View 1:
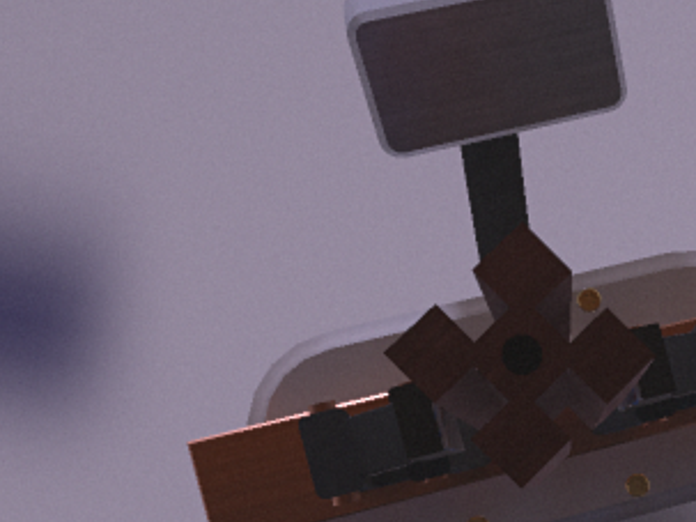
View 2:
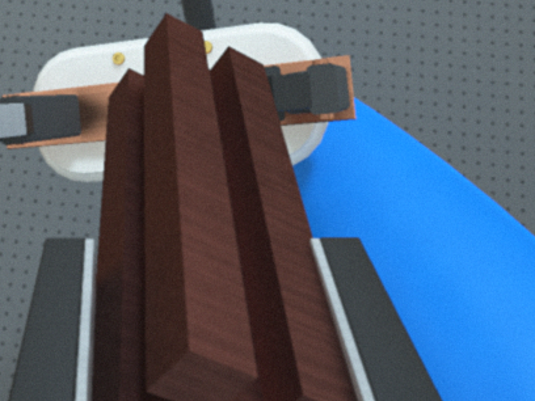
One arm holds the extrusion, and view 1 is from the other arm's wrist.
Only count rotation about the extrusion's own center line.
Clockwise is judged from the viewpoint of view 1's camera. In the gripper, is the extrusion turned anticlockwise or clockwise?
anticlockwise

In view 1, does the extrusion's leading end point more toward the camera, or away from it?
toward
